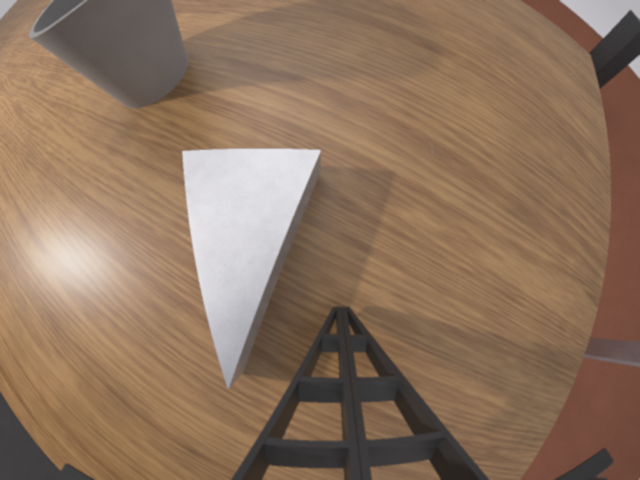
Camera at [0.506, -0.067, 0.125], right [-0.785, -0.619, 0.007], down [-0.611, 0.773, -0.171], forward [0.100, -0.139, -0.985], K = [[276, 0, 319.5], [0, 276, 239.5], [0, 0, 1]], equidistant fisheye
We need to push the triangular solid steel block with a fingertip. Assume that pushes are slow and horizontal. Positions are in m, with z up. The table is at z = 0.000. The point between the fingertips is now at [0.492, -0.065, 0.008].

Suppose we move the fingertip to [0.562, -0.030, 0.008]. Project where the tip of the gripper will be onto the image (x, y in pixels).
[173, 269]

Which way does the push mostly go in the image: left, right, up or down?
left

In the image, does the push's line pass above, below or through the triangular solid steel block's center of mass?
Below it

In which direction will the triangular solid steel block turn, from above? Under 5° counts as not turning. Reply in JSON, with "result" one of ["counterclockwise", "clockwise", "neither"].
{"result": "clockwise"}

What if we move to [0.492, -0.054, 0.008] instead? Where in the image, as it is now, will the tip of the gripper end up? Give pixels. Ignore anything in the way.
[323, 331]
